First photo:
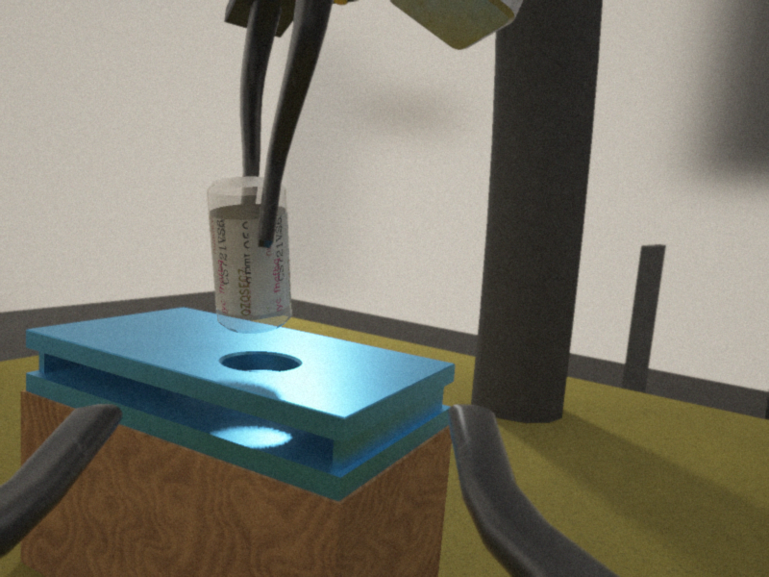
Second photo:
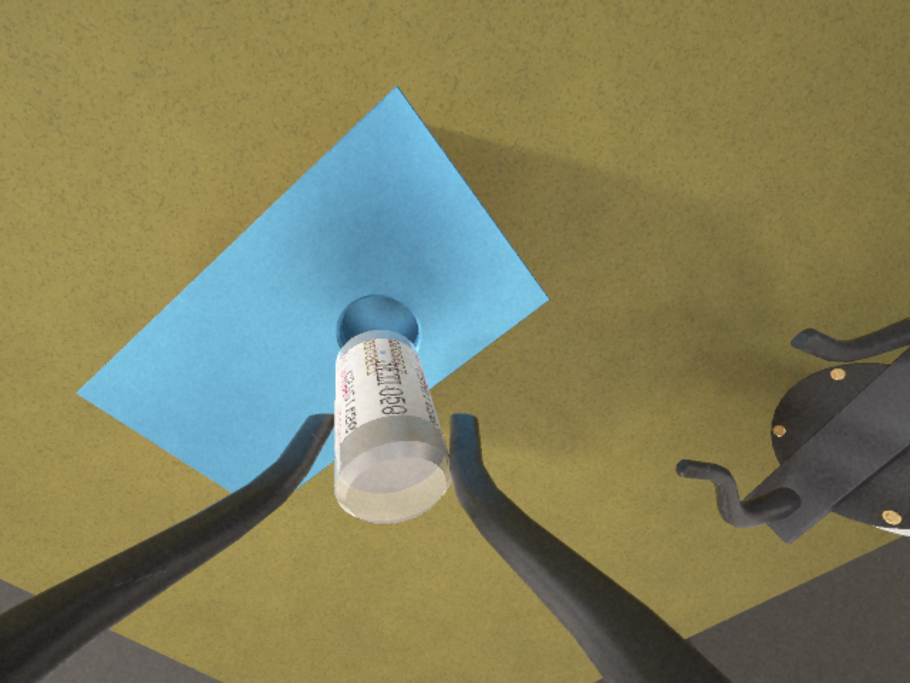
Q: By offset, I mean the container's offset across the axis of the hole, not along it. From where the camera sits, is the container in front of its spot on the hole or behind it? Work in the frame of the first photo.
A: in front

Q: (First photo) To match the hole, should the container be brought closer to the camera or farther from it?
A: Farther

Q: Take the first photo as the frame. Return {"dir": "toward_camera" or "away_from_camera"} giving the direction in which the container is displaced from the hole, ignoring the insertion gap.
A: {"dir": "toward_camera"}

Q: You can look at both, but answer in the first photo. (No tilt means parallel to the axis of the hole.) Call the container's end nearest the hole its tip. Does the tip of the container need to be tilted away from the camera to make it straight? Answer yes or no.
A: no

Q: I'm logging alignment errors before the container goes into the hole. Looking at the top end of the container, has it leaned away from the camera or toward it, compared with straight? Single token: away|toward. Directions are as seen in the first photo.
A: toward

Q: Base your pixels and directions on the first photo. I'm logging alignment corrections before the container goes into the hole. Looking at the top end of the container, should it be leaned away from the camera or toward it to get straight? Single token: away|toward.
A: away

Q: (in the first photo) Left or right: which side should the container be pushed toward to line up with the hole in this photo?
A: right

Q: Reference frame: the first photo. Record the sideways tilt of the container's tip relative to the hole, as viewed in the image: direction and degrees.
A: Right, 6°

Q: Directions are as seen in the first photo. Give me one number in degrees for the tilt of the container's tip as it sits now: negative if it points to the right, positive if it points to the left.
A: -6°
